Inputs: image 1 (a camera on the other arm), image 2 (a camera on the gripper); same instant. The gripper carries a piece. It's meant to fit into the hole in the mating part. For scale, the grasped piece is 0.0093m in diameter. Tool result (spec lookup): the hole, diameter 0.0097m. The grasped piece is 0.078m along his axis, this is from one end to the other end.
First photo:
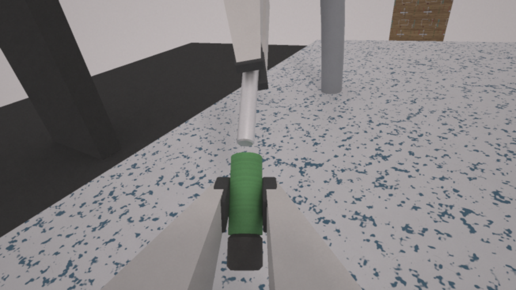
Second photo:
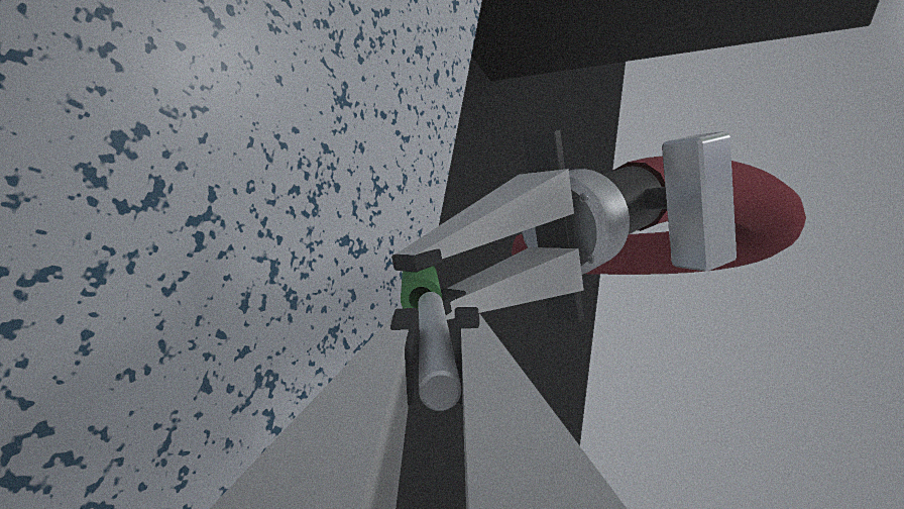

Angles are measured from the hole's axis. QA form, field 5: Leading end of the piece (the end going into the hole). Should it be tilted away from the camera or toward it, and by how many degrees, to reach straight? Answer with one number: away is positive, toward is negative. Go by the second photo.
-3°

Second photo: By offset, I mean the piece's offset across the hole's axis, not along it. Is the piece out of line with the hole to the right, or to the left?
right
